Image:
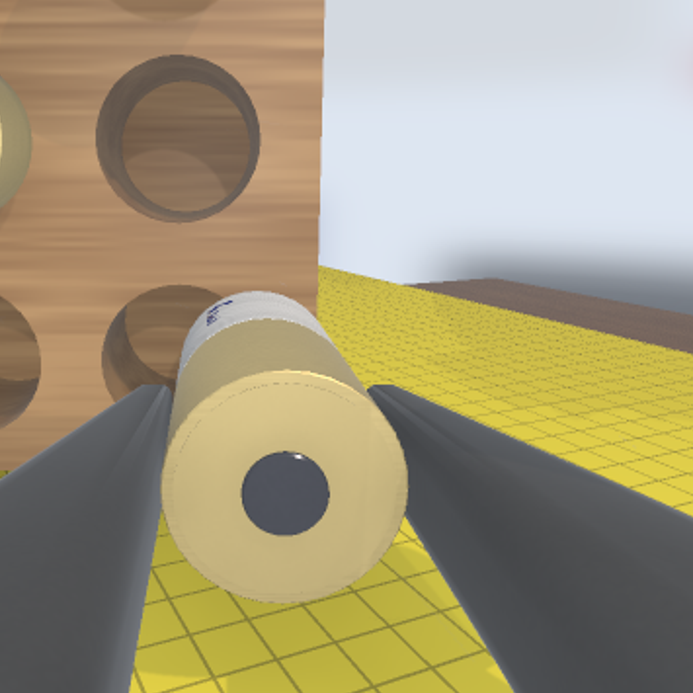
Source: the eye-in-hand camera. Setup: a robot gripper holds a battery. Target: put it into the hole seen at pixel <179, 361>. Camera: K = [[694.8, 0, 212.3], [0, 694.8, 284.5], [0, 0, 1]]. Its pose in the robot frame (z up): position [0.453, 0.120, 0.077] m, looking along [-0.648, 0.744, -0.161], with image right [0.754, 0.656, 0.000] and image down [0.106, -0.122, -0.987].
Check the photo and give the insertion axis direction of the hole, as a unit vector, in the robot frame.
[-0.66, 0.75, 0.00]

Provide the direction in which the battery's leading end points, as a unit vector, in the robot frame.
[-0.66, 0.75, 0.00]

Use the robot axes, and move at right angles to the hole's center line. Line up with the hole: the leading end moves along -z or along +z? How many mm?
0.2 mm +z

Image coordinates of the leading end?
(256, 364)

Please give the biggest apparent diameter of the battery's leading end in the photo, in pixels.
150

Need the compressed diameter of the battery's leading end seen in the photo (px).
145

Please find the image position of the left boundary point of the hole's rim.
(101, 363)

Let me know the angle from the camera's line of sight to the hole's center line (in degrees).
16

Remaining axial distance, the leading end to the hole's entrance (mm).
1.7 mm

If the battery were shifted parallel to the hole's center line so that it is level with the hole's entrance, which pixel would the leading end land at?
(255, 362)
